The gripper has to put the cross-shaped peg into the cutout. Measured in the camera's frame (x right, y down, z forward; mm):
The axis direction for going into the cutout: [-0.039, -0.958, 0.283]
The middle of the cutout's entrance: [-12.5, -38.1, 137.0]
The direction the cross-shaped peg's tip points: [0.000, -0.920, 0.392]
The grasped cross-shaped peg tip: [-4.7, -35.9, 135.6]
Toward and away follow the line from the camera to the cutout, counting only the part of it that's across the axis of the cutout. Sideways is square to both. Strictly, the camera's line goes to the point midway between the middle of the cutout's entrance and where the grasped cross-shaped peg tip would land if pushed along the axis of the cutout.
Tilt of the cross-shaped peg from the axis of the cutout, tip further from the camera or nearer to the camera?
Further
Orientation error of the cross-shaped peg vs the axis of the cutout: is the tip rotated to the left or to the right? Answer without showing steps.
Right
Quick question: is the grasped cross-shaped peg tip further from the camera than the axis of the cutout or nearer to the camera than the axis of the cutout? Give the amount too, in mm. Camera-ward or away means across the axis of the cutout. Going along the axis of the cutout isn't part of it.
1 mm nearer
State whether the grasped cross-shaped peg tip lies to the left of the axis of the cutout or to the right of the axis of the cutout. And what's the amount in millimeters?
8 mm right
